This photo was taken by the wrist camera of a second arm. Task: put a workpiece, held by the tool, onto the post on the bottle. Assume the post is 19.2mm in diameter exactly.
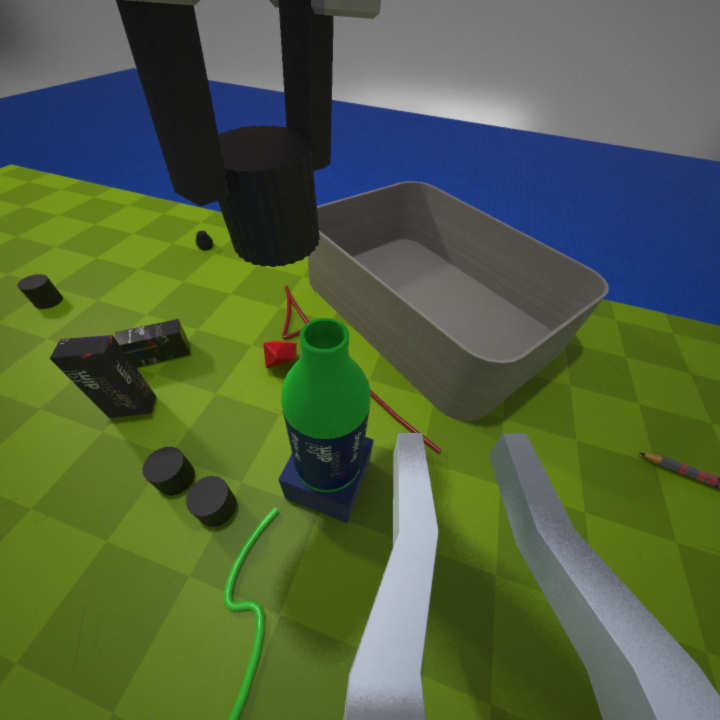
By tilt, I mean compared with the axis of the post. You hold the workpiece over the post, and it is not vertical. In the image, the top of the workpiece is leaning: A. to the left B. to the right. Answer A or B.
A
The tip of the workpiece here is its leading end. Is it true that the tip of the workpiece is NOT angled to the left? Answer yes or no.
yes
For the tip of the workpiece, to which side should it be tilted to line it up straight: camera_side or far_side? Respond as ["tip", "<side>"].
["tip", "camera_side"]
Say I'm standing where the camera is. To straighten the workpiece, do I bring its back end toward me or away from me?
Away
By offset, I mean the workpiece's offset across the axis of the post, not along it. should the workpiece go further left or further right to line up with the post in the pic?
further right
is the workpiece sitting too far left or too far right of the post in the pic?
too far left
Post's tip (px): [324, 334]
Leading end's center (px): [277, 239]
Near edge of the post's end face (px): [326, 352]
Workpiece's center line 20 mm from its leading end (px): [261, 167]
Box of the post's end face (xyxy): [299, 317, 349, 352]
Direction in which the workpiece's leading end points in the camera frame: [-0.01, 0.59, 0.81]
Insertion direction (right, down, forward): [-0.06, 0.64, 0.76]
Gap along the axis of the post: 40 mm
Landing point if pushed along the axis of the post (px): [290, 336]
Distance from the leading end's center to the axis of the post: 13 mm
